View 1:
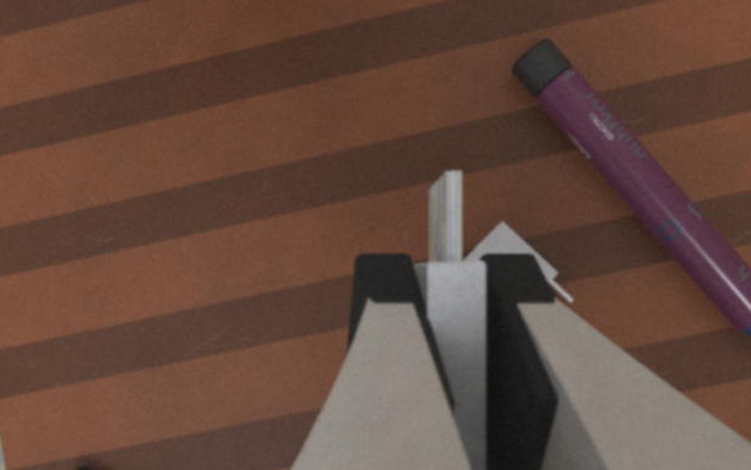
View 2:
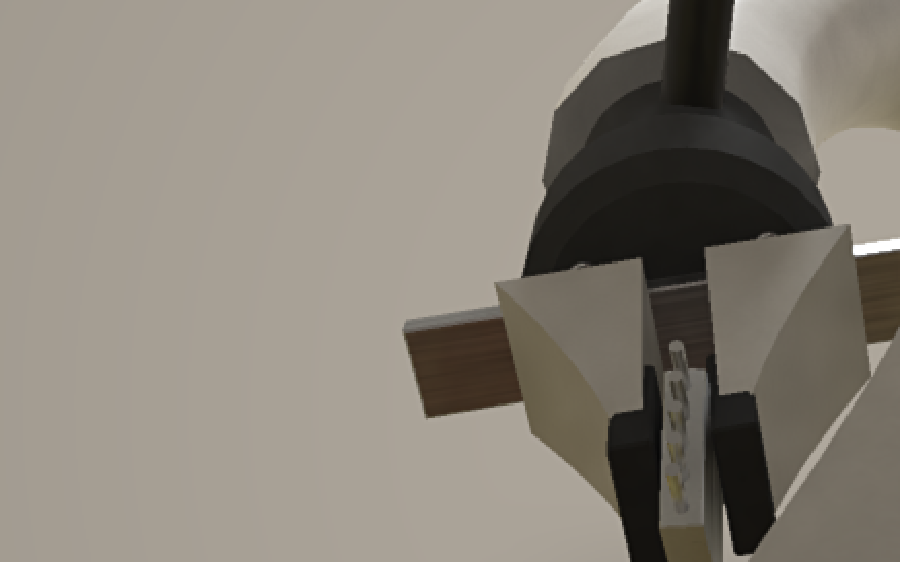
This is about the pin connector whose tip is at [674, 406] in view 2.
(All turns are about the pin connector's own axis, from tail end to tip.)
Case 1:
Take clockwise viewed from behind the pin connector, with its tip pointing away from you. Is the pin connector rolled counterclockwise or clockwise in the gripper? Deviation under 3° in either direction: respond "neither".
counterclockwise

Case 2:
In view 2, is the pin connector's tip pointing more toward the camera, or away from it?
toward

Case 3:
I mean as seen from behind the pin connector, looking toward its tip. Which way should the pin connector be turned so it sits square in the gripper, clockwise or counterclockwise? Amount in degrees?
7° clockwise
